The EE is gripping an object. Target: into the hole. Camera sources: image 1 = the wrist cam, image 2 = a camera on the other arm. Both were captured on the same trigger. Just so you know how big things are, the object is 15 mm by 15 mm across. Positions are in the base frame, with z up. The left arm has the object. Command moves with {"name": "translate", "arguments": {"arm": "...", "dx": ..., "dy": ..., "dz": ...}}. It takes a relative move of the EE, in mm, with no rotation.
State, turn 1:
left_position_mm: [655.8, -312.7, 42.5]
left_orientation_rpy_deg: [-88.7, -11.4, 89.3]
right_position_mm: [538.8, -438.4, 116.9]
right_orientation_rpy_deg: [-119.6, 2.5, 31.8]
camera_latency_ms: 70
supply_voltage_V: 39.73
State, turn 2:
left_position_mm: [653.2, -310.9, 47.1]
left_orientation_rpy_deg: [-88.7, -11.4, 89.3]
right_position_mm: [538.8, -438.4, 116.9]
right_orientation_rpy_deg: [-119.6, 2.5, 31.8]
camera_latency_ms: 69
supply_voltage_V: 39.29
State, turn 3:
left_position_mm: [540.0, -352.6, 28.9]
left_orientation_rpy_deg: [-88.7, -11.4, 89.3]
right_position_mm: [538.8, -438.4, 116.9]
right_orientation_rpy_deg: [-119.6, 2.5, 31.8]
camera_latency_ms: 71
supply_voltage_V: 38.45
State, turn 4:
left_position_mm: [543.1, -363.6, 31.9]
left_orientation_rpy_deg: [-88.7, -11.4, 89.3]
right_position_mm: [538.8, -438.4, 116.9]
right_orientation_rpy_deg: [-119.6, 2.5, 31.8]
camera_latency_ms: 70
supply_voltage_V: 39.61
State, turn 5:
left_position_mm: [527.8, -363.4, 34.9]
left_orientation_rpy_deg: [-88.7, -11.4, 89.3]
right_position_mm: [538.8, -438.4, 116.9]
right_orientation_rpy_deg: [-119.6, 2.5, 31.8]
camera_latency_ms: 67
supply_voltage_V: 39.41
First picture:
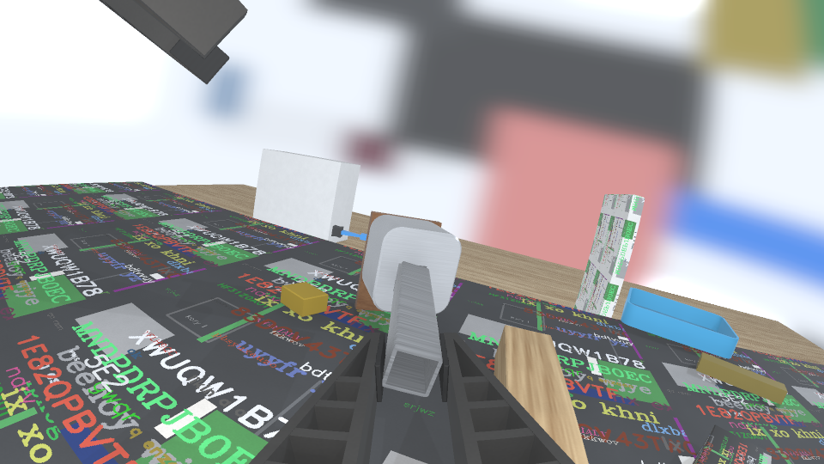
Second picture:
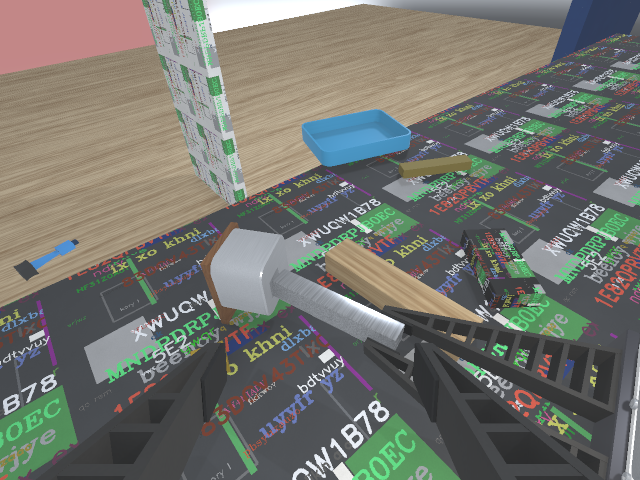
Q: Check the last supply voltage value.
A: 39.41 V
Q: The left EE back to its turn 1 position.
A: {"name": "translate", "arguments": {"arm": "left", "dx": 128.0, "dy": 50.7, "dz": 7.6}}
